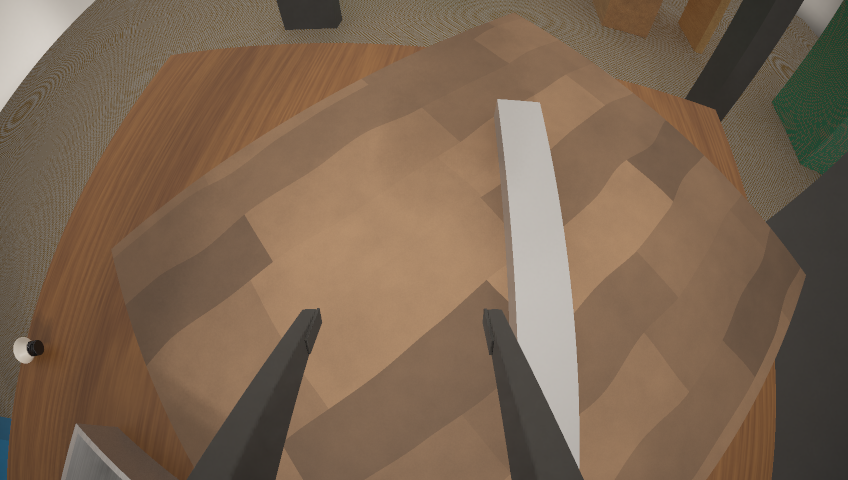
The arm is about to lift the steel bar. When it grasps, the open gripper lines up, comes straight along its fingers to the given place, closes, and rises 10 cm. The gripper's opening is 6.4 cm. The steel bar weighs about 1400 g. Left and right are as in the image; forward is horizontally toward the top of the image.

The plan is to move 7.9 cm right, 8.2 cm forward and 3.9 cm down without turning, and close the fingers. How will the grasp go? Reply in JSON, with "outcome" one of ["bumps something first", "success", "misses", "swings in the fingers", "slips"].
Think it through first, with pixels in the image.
Open fingertips: (490, 193) and (590, 195)
Their height above the table: 4.0 cm
Way in: clear.
Between the pads: nothing. They close 2.3 cm to the side of it.
Answer: {"outcome": "misses"}

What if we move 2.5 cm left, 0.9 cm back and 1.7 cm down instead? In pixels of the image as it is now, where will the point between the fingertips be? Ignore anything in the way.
(345, 345)

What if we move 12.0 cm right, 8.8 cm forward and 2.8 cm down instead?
(608, 177)

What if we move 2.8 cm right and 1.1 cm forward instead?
(471, 288)

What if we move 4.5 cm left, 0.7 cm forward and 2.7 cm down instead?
(312, 313)
